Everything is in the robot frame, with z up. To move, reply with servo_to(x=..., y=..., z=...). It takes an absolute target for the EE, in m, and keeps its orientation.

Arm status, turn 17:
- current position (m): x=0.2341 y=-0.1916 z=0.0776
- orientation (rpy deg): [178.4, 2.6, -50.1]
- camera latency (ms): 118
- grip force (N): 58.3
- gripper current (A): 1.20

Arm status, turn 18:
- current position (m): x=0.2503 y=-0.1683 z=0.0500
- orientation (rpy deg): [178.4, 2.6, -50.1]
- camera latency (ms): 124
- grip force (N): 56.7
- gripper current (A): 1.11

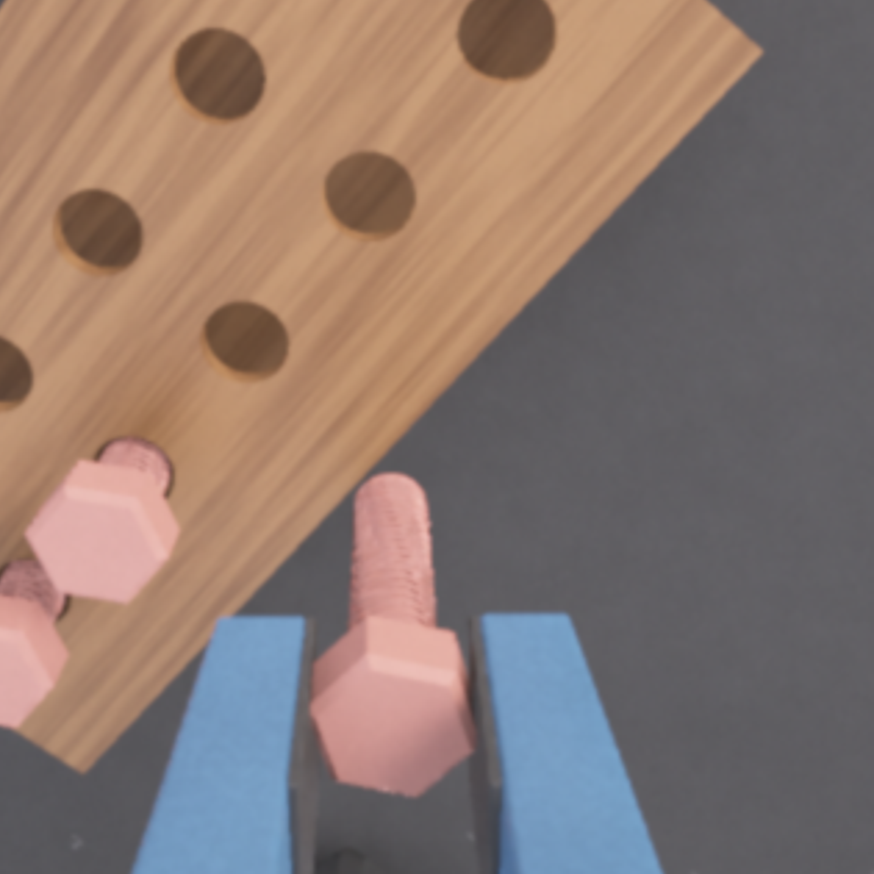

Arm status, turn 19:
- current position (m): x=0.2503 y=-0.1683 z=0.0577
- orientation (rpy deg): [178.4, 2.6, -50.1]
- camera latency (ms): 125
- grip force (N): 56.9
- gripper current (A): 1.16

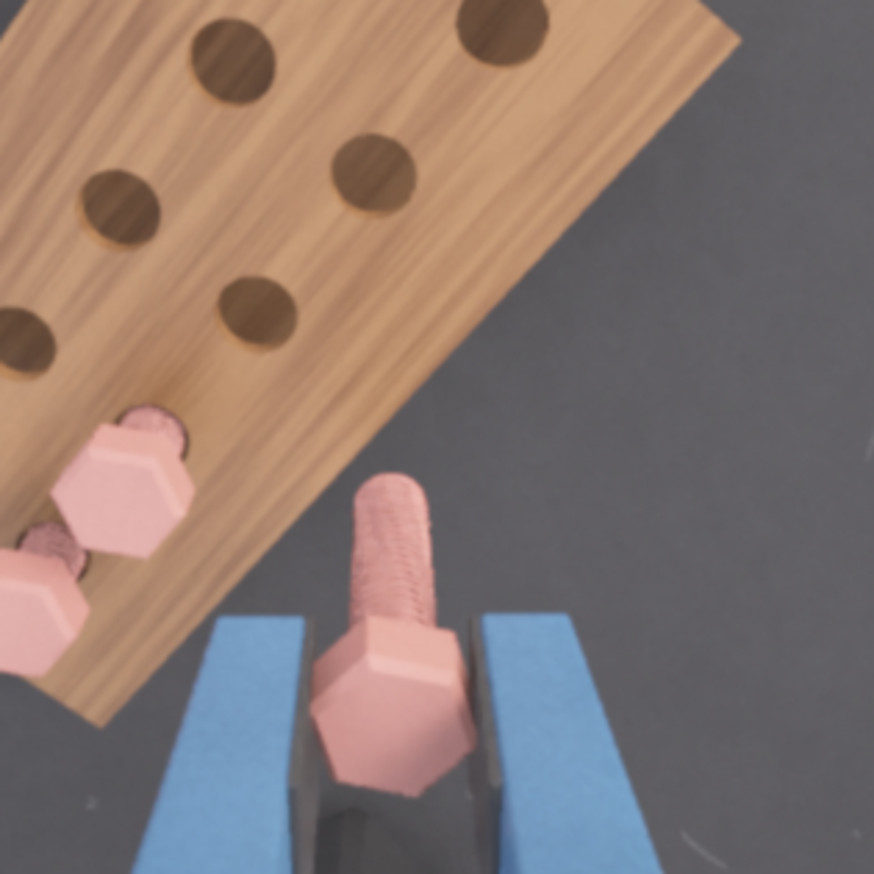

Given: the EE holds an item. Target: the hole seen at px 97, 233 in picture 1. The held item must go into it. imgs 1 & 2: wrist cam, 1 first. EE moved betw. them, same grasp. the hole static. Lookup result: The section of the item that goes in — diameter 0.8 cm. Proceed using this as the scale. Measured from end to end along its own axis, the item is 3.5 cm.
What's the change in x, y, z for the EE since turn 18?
x=0.0000 y=0.0000 z=0.0077

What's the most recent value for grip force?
56.9 N
